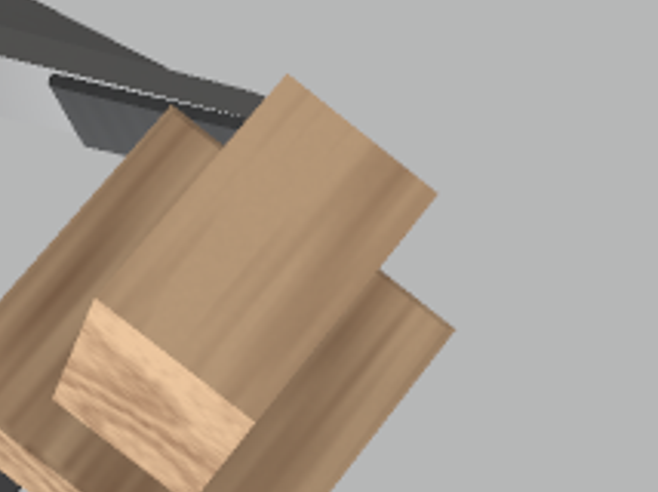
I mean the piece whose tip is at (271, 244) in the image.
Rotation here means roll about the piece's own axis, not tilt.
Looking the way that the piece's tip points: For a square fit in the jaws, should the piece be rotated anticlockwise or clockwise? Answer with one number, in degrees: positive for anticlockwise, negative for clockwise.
-19
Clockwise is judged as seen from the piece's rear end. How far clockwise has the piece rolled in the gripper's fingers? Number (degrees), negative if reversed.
-19
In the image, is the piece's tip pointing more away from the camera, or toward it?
toward
